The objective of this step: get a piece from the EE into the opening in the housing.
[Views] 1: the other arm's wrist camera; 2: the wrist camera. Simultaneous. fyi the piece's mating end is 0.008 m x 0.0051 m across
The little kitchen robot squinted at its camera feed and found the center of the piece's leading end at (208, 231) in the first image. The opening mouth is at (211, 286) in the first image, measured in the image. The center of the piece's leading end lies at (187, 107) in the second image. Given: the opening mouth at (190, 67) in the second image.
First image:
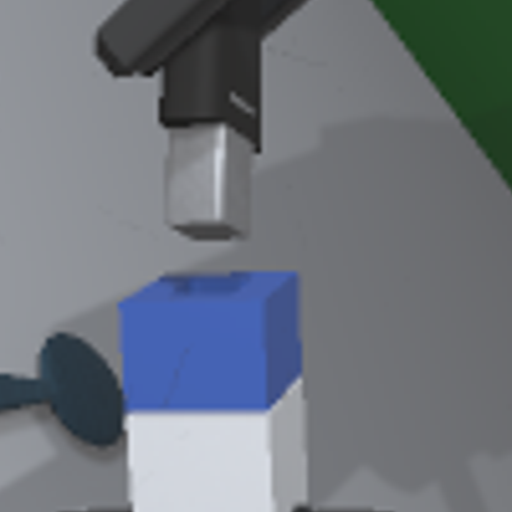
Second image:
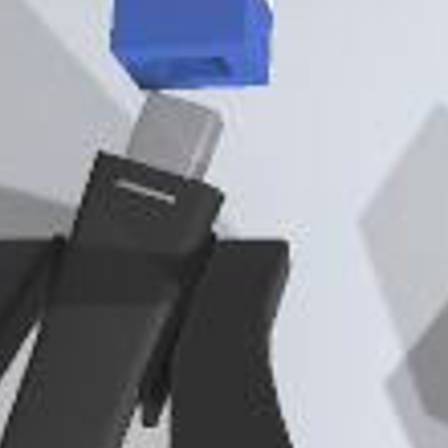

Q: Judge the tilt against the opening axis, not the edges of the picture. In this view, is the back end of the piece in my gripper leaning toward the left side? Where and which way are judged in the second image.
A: Yes

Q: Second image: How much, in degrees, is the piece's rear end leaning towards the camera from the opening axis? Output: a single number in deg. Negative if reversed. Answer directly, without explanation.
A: -5.8

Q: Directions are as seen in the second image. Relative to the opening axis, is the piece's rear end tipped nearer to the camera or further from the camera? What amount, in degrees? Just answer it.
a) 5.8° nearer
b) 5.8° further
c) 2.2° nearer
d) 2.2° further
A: b
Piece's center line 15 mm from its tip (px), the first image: (214, 55)
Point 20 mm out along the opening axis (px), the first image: (202, 43)
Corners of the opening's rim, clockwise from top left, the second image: (145, 59), (221, 55), (234, 75), (160, 79)
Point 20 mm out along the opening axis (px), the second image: (178, 245)
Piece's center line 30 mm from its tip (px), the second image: (87, 369)
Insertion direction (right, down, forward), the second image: [0.00, -0.96, 0.27]
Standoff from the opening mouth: 5 mm
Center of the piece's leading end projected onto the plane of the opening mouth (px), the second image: (190, 67)
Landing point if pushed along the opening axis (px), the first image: (211, 286)
